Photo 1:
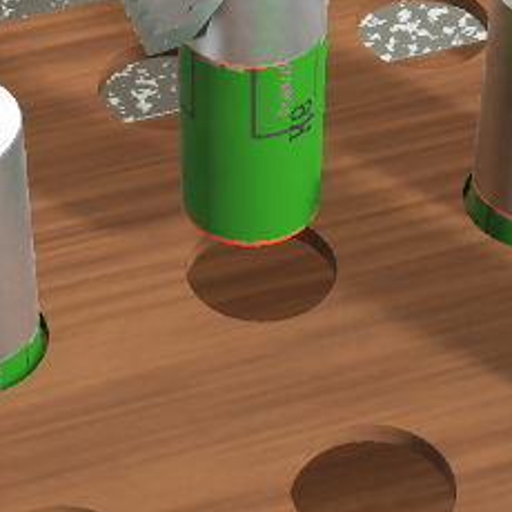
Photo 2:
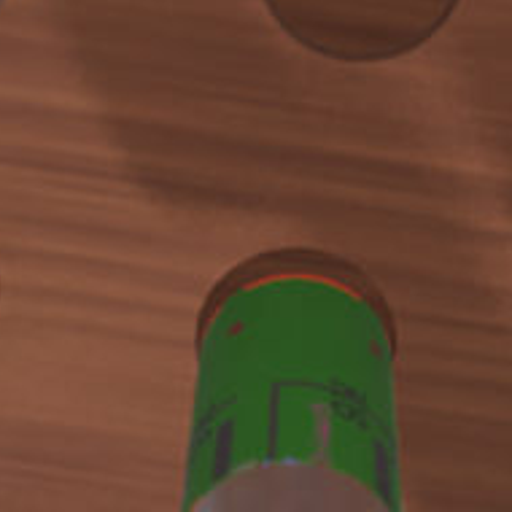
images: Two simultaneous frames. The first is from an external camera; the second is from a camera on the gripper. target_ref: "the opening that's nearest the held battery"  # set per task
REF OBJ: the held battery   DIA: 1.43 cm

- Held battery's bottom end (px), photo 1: x=250, y=200
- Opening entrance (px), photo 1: x=261, y=267
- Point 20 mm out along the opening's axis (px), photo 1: x=263, y=123
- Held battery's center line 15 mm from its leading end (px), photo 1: x=251, y=88
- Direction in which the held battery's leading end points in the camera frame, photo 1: [0.03, 0.69, 0.72]
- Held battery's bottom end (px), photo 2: x=295, y=360
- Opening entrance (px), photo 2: x=295, y=341
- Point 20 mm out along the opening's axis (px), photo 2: x=291, y=496
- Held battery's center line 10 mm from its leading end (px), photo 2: x=293, y=438
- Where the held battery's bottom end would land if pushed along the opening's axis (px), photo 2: x=296, y=310
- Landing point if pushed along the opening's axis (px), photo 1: x=249, y=251

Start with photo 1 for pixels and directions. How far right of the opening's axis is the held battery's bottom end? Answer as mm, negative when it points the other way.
-1.2

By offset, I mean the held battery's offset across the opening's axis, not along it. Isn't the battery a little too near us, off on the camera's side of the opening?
No

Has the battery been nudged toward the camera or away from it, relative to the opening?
Away from it
